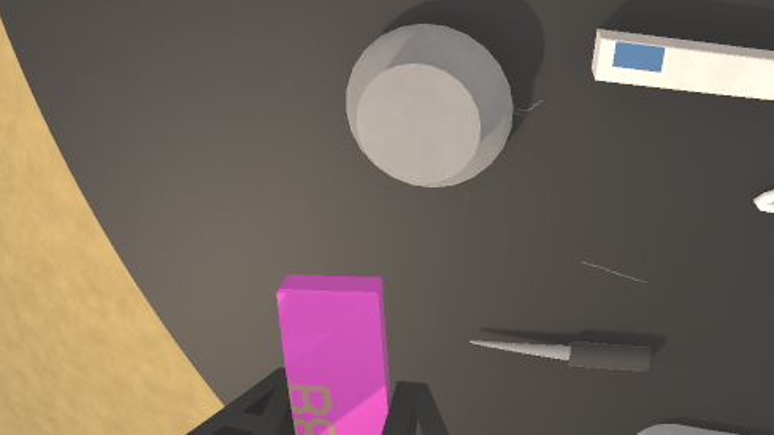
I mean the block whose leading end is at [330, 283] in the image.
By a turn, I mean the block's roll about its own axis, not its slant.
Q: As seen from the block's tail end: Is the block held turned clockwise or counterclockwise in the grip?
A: Clockwise

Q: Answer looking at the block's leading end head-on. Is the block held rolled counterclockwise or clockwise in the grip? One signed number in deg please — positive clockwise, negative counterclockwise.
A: -10

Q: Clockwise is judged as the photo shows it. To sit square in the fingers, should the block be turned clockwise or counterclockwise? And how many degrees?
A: Clockwise, 10°
